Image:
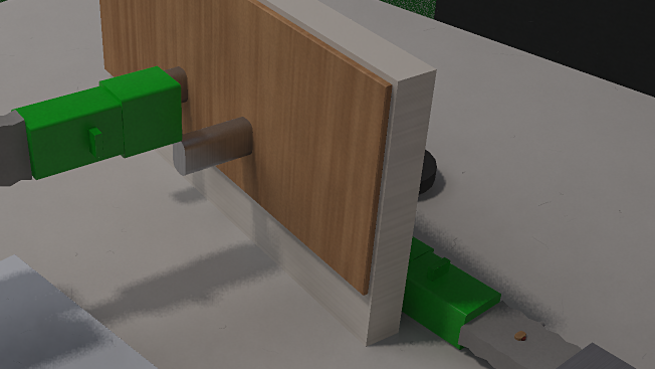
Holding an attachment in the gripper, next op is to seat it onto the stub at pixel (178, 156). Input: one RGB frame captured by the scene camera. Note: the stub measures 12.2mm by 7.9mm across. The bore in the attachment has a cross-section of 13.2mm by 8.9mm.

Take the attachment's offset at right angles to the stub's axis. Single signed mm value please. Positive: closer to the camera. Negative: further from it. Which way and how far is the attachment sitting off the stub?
8.1
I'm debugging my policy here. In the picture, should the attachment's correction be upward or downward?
Downward
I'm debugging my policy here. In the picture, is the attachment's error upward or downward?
Upward
